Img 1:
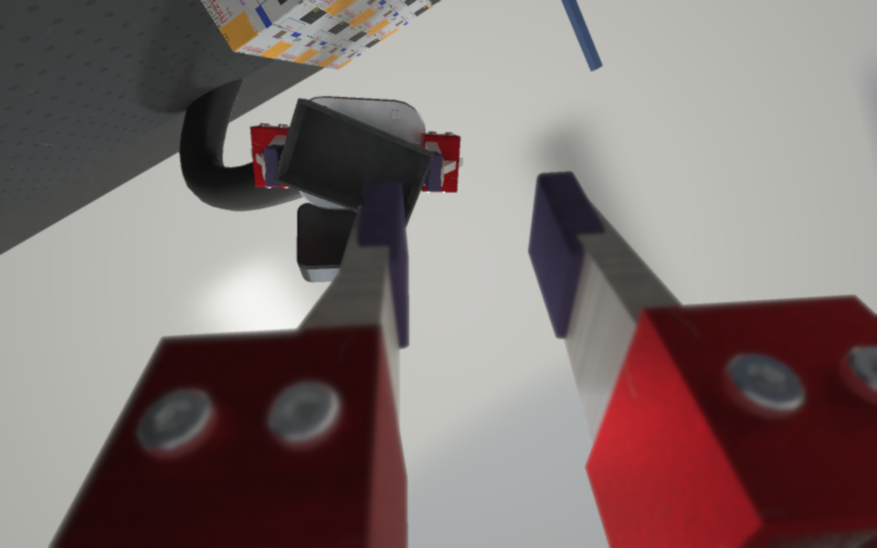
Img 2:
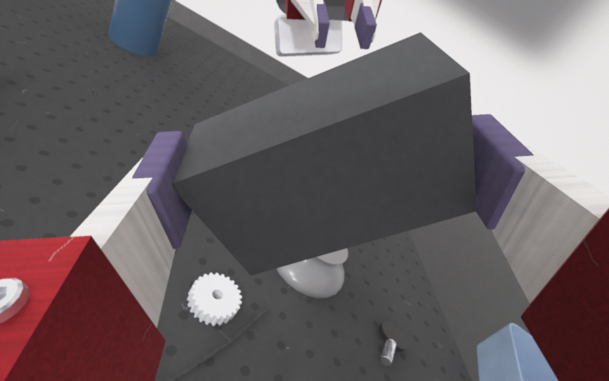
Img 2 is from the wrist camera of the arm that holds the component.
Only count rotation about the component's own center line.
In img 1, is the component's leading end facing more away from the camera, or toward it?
toward
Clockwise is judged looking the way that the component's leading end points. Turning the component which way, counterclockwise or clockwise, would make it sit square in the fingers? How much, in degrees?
20 degrees clockwise
